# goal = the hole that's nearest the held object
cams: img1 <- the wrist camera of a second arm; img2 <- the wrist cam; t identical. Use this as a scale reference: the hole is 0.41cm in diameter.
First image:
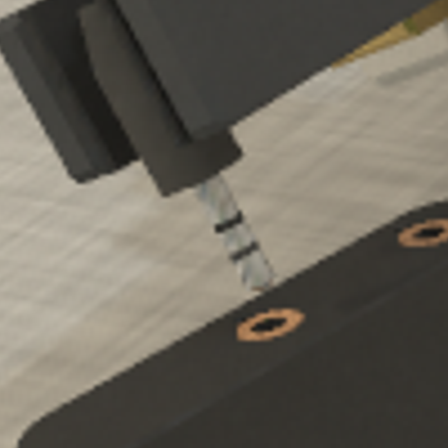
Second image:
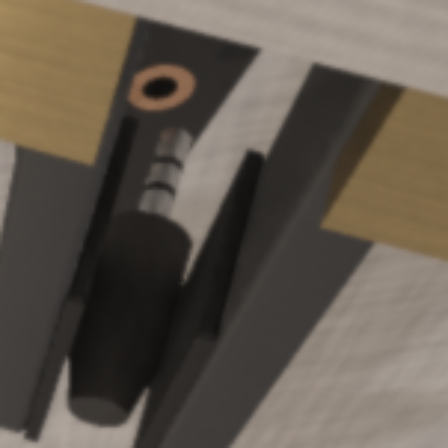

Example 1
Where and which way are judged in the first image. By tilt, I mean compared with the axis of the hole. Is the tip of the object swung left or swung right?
It's swung right.

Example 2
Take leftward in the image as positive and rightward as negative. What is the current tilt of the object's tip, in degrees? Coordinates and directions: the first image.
-12°

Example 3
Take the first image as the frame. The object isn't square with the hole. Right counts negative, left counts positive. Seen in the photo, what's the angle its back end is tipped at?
12°

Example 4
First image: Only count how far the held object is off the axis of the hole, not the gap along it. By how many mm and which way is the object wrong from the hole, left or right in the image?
0.6 mm right

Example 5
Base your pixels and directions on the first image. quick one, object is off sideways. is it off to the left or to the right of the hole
to the right

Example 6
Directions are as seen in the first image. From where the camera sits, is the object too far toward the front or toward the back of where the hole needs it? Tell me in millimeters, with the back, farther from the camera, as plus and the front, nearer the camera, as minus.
-2.0 mm

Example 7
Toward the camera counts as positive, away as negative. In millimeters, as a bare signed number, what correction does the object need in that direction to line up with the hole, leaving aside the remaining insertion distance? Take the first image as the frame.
-2.0

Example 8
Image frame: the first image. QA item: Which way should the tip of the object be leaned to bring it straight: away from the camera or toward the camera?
The tip should be leaned 12° away from the camera.

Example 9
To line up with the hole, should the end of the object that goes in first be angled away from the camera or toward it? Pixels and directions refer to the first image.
away

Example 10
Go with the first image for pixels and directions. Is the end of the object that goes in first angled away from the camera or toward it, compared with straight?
toward
